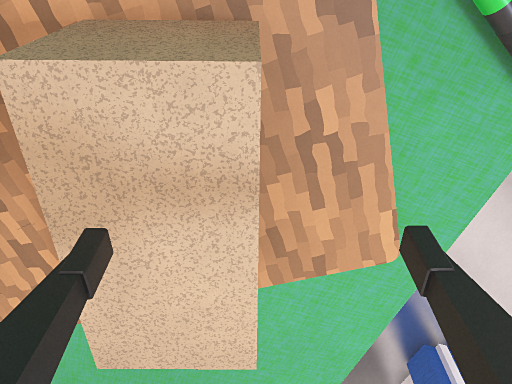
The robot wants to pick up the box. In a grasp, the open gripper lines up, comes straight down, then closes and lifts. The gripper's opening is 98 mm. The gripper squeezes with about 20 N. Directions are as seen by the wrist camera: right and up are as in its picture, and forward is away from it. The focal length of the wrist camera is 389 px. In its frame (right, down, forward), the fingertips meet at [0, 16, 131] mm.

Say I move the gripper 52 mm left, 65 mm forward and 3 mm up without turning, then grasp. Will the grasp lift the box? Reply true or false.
false
